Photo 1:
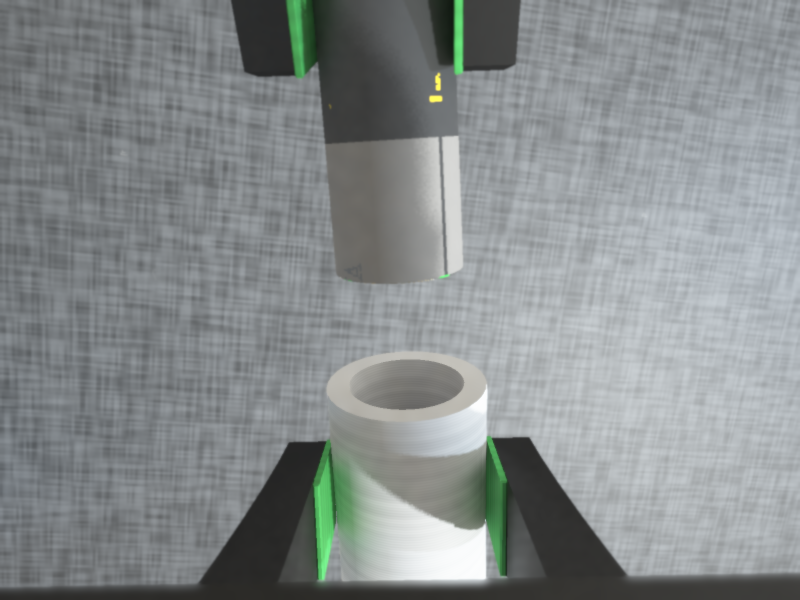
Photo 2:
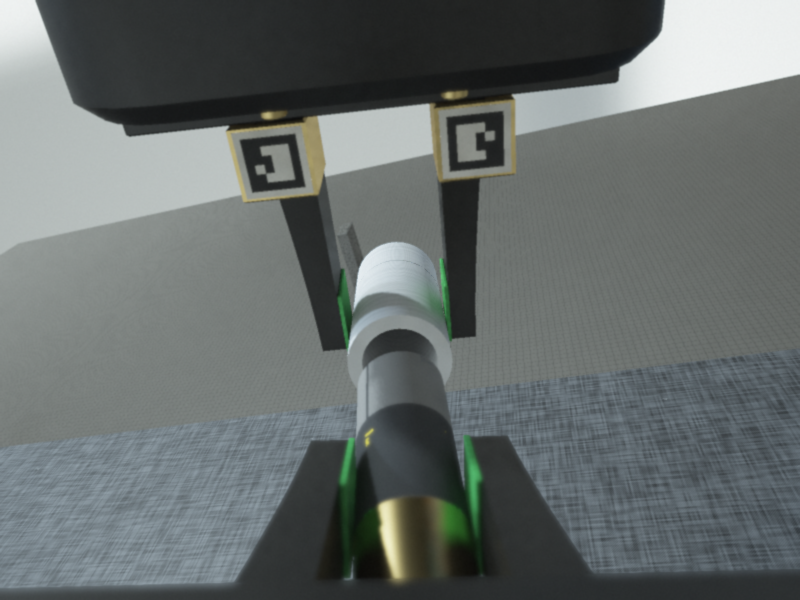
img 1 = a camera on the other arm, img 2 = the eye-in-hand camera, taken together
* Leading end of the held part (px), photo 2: [400, 387]
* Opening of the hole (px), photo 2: [399, 362]
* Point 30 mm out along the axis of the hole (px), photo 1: [399, 197]
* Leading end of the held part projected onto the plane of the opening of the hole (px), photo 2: [399, 343]

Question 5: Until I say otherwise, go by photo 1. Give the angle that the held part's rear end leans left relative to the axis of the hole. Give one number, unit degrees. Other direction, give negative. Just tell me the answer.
1
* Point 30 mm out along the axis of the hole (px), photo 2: [402, 434]

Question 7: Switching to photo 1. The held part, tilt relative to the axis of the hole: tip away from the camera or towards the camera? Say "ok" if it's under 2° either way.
Towards

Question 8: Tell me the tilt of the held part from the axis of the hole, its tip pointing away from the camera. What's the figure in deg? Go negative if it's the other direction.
-4
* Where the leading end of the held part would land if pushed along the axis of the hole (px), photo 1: [404, 397]
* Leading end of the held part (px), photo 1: [399, 270]

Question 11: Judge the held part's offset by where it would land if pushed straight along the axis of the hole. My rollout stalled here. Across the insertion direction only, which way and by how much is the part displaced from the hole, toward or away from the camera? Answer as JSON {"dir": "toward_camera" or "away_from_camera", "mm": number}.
{"dir": "toward_camera", "mm": 5}

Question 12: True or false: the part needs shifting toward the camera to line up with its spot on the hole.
False
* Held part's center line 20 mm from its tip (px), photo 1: [390, 127]
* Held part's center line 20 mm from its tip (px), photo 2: [405, 448]
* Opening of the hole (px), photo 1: [406, 382]
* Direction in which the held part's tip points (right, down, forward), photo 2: [-0.05, -0.44, 0.89]
